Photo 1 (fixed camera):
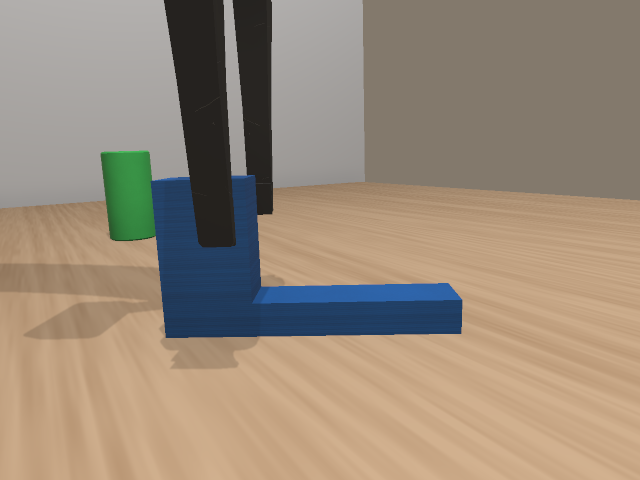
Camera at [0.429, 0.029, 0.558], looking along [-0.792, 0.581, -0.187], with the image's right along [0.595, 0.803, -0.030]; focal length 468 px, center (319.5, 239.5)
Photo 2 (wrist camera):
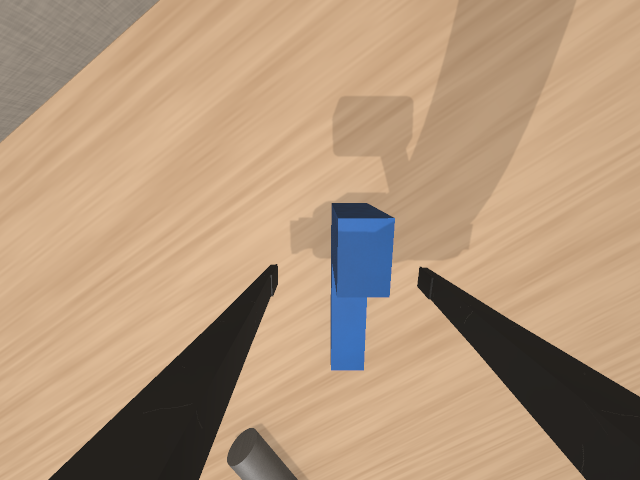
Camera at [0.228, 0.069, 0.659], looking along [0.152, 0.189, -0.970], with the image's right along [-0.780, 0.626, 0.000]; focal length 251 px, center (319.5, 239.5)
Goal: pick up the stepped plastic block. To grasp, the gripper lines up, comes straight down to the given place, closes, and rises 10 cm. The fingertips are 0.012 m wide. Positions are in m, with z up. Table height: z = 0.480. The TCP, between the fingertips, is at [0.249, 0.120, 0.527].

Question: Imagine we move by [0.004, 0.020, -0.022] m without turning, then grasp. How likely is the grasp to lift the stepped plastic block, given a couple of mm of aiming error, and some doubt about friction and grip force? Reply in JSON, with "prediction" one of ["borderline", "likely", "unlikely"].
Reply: {"prediction": "unlikely"}

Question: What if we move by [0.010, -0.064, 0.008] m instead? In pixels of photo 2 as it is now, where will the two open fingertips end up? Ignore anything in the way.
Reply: [174, 195] and [335, 198]

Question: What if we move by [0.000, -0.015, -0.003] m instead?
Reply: [261, 252] and [401, 255]

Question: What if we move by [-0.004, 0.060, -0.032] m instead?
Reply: [342, 314] and [450, 316]

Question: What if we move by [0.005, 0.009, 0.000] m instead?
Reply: [281, 291] and [419, 293]
